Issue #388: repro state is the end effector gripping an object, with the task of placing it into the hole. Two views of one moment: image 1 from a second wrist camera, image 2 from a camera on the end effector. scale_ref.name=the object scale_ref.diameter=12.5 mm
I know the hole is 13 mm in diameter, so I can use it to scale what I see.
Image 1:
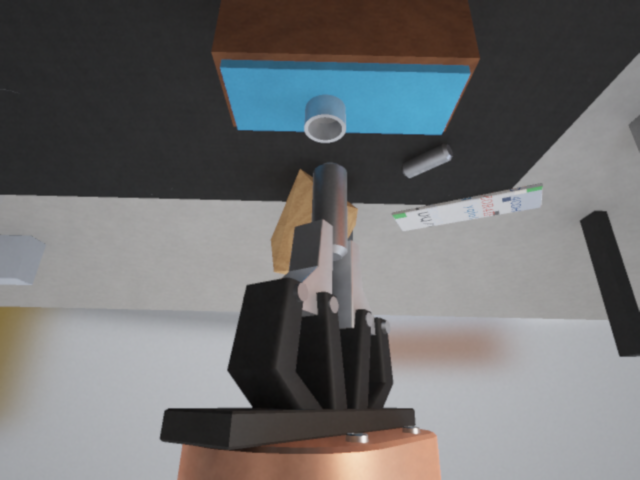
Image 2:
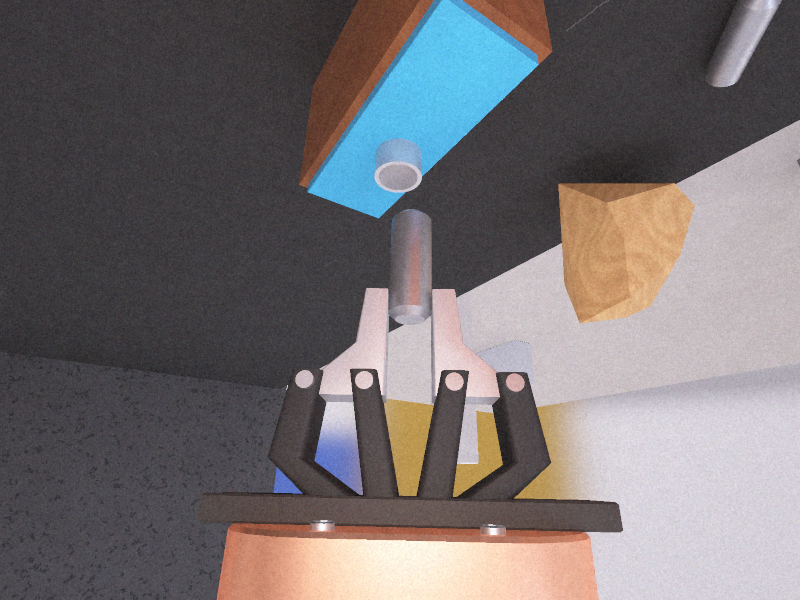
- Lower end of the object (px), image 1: [330, 169]
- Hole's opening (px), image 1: [325, 129]
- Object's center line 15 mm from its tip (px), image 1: [329, 204]
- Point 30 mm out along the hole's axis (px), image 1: [323, 198]
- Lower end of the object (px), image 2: [411, 216]
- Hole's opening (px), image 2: [398, 177]
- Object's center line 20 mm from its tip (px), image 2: [410, 273]
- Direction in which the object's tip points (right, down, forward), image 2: [0.03, -0.92, 0.40]
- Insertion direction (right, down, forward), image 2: [0.02, -0.92, 0.40]
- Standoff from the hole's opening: 15.1 mm
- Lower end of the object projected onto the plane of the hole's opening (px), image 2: [412, 178]
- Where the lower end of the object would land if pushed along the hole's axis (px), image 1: [330, 136]
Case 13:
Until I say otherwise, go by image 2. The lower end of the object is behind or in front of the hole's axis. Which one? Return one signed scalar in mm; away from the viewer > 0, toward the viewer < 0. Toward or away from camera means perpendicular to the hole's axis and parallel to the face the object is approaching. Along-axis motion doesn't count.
0.3
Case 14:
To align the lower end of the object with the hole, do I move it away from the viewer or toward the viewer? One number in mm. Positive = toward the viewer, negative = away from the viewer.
0.3
